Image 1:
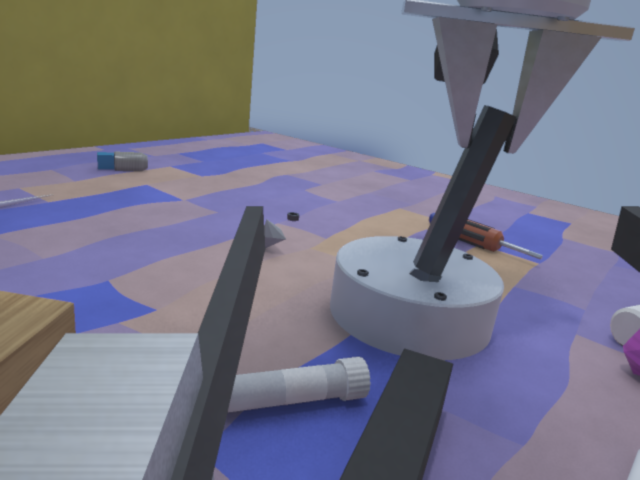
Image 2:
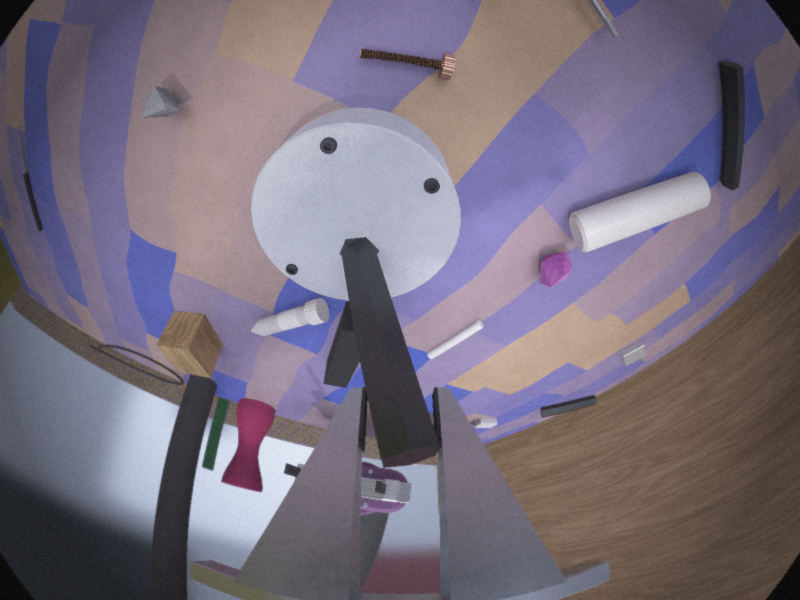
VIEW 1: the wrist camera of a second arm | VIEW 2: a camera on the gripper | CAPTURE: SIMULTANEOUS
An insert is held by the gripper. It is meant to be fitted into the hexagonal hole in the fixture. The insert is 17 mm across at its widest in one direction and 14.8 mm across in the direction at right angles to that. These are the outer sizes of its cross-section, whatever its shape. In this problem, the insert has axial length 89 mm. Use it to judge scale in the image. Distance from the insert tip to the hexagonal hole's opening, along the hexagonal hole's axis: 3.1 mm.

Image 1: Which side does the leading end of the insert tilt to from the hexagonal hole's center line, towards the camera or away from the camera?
towards
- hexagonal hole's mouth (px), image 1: [425, 275]
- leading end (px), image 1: [426, 269]
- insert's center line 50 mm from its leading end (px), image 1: [466, 183]
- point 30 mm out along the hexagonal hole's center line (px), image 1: [436, 222]
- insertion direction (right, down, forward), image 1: [-0.11, 0.93, 0.35]
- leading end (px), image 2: [358, 254]
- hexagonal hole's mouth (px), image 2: [359, 252]
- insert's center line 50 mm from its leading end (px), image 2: [379, 342]
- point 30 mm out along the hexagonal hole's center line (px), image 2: [351, 301]
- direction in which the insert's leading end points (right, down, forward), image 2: [-0.24, -0.68, 0.69]
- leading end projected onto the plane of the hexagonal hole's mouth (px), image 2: [359, 250]
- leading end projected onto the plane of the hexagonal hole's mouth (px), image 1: [425, 274]
